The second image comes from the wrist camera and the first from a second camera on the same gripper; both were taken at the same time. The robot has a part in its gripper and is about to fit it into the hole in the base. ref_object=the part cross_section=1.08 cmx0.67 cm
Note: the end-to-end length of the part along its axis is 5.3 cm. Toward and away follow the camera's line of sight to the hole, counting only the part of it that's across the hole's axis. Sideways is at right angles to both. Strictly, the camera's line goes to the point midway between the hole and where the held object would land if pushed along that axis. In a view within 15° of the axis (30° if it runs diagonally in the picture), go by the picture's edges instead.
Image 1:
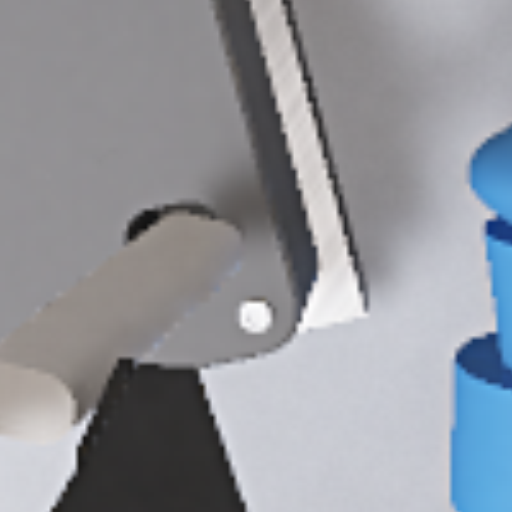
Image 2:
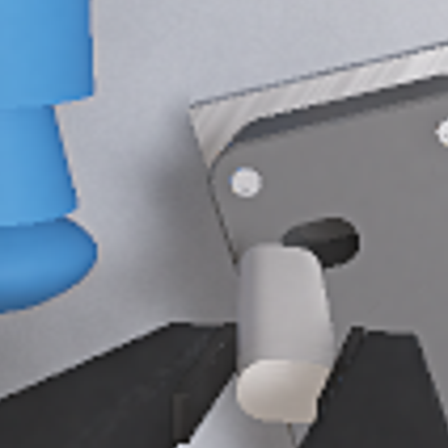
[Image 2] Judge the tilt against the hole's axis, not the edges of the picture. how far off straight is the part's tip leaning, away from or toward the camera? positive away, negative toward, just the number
+4°
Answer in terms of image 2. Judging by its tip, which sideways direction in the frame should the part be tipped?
Right
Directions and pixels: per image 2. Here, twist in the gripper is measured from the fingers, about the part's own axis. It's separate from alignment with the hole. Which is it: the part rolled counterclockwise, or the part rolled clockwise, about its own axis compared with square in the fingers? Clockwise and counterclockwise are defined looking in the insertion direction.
Clockwise
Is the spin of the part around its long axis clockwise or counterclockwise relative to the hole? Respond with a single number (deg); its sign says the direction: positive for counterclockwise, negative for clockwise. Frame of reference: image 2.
-24
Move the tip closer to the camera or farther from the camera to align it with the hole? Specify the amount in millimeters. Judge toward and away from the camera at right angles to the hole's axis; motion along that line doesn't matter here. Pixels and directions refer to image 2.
Closer, 2.9 mm
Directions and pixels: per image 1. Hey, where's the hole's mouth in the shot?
[173, 235]
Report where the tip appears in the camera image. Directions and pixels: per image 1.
[199, 245]
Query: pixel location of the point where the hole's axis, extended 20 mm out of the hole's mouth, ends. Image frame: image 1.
[140, 280]
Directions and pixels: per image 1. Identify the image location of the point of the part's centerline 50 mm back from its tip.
[26, 392]
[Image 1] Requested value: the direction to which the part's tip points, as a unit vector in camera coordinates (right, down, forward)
[0.11, -0.26, 0.96]
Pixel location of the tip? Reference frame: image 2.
[279, 269]
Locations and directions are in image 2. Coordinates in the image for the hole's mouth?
[319, 245]
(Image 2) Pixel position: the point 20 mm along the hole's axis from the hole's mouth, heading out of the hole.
[304, 282]
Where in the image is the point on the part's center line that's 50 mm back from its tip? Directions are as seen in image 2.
[289, 384]
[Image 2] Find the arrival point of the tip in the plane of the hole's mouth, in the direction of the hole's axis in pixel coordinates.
[287, 253]
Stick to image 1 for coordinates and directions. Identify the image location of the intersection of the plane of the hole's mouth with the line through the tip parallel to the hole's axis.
[211, 226]
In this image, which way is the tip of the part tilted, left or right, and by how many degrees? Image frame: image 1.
Right, 8 degrees
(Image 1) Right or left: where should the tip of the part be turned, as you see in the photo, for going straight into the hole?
left
